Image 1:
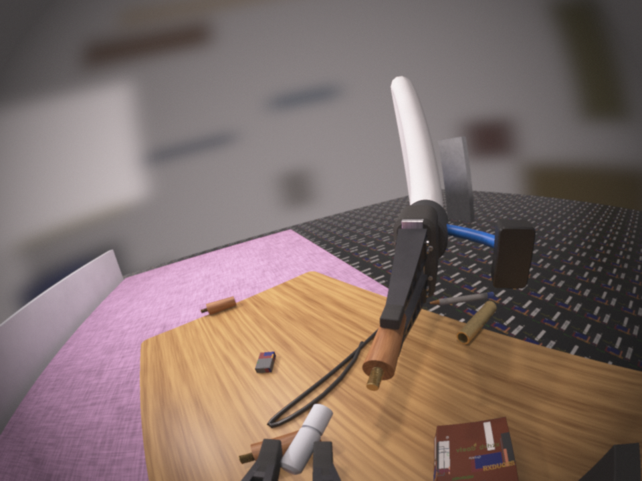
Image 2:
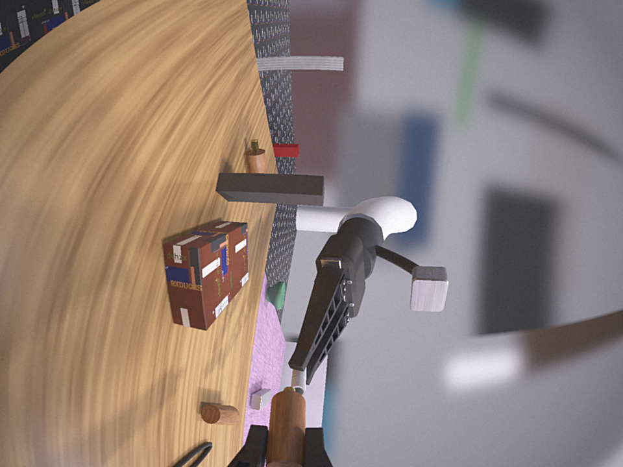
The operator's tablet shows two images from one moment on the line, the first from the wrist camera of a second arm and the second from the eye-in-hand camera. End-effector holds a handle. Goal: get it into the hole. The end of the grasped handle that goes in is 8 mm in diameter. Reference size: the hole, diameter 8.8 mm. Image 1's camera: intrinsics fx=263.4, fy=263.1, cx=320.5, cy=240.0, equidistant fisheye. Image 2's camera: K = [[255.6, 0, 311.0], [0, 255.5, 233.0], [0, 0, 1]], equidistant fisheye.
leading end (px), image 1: [372, 387]
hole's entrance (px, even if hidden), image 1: [323, 410]
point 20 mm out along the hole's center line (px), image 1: [337, 383]
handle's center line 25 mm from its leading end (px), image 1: [382, 356]
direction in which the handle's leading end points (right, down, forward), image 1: [-0.40, 0.42, -0.81]
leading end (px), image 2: [289, 390]
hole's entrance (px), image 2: [297, 391]
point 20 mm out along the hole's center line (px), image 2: [296, 408]
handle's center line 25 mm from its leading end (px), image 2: [287, 416]
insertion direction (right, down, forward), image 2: [-0.01, -0.04, 1.00]
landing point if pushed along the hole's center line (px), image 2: [291, 371]
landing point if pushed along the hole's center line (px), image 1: [358, 422]
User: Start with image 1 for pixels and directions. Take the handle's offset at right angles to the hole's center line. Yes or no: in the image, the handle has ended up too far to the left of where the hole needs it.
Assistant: No
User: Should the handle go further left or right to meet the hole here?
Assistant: left
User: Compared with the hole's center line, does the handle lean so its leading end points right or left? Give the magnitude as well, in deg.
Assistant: 1° right
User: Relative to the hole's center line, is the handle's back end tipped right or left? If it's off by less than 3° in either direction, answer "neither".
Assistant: neither
